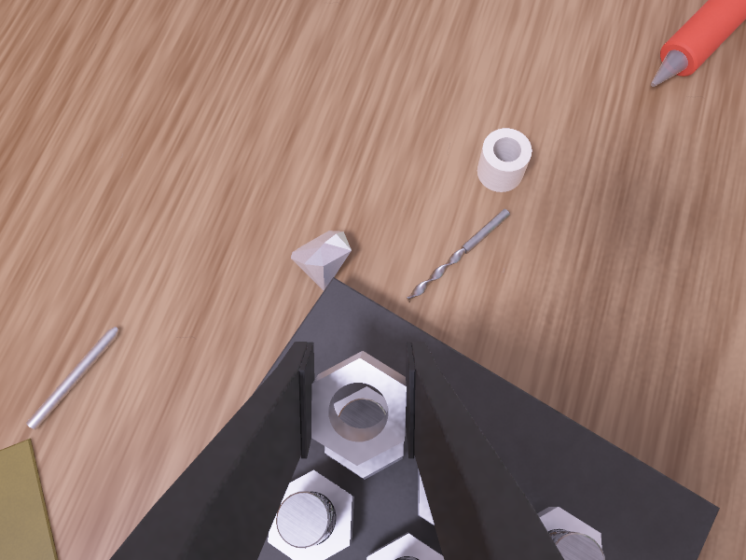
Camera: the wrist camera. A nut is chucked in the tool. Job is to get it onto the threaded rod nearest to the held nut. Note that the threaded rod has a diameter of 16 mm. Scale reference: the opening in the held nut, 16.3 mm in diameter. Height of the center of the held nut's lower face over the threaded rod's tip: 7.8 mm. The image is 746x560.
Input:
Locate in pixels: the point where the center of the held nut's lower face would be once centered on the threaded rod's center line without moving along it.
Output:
[361, 420]

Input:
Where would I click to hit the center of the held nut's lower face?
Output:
[361, 400]

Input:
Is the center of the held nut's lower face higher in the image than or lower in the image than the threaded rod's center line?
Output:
Higher

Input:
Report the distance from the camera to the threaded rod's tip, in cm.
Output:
20.3 cm

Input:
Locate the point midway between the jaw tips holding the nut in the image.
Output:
[360, 381]

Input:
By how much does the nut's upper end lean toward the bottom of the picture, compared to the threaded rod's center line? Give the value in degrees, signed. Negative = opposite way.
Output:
+21.9

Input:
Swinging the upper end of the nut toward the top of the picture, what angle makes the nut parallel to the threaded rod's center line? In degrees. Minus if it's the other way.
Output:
+21.9

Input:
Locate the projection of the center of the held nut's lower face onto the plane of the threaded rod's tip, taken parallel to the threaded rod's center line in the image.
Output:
[362, 404]

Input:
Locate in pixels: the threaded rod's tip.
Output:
[362, 423]

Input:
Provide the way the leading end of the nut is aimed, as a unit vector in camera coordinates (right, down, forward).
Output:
[0.03, -0.05, 1.00]
